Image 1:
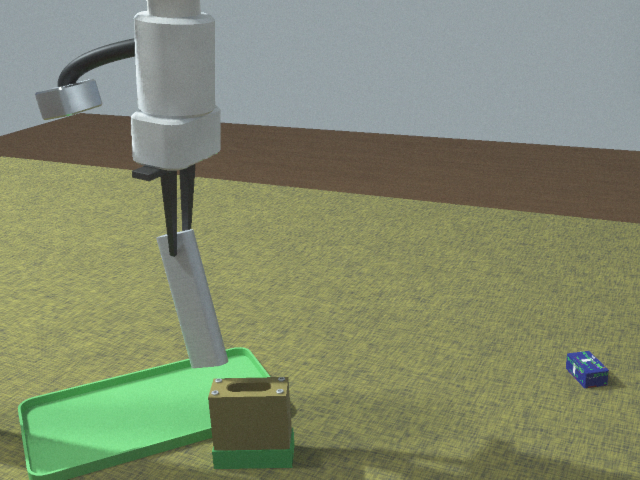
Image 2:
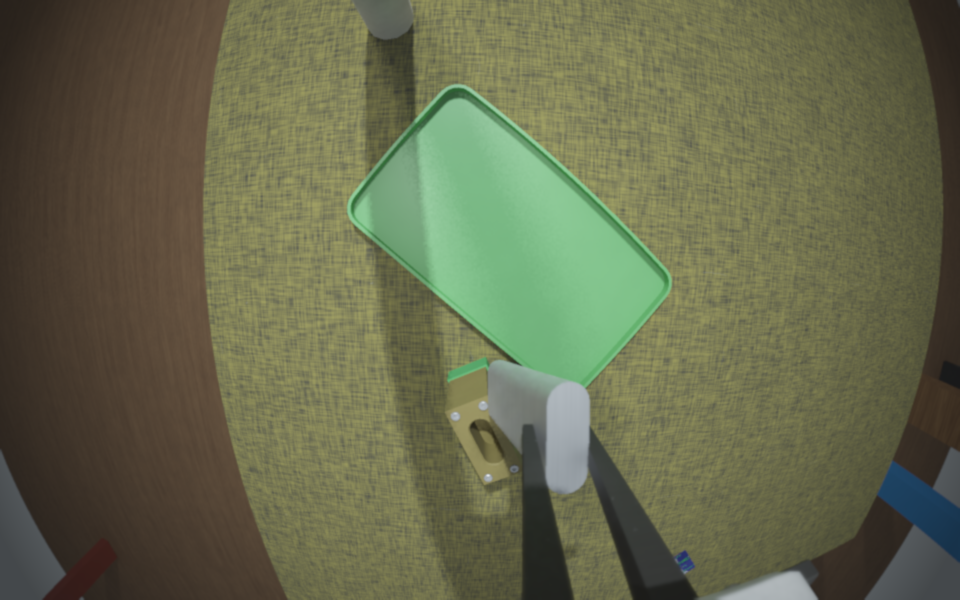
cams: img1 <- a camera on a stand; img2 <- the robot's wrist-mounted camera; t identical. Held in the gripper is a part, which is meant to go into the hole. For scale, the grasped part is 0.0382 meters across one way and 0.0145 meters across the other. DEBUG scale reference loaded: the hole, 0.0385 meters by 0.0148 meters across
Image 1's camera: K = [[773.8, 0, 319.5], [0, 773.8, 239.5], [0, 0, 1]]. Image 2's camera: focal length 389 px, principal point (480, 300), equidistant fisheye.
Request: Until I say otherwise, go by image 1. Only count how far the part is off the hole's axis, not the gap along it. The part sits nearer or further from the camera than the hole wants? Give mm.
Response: Further, 30.4 mm.
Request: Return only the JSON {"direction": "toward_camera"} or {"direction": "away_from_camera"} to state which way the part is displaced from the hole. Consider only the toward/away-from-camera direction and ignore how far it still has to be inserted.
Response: {"direction": "away_from_camera"}
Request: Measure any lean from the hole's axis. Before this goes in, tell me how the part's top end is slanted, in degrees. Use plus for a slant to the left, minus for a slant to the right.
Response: +9°
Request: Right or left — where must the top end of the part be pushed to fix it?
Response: It must be pushed to the right.
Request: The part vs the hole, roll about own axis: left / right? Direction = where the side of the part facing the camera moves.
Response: left
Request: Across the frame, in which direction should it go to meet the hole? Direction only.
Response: right
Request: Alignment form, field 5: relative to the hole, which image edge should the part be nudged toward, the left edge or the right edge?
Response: Right edge
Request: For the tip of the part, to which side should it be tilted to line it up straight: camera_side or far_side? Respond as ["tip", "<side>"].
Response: ["tip", "far_side"]
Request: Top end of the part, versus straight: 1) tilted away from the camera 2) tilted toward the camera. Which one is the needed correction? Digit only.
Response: 2
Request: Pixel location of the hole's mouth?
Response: (249, 386)
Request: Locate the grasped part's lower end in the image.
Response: (210, 364)
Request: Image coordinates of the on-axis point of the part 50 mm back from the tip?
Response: (195, 311)
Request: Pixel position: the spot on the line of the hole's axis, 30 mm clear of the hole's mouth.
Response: (246, 356)
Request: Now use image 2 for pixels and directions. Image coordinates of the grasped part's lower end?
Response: (499, 390)
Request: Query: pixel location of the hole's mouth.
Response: (487, 443)
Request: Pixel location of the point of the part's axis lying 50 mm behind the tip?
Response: (517, 403)
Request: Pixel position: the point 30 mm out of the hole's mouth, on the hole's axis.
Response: (488, 467)
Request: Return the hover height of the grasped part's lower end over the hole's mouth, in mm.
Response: 8.9 mm
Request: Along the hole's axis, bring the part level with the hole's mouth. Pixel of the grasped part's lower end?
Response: (498, 384)
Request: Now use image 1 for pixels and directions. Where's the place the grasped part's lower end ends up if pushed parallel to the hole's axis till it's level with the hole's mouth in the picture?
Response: (210, 373)
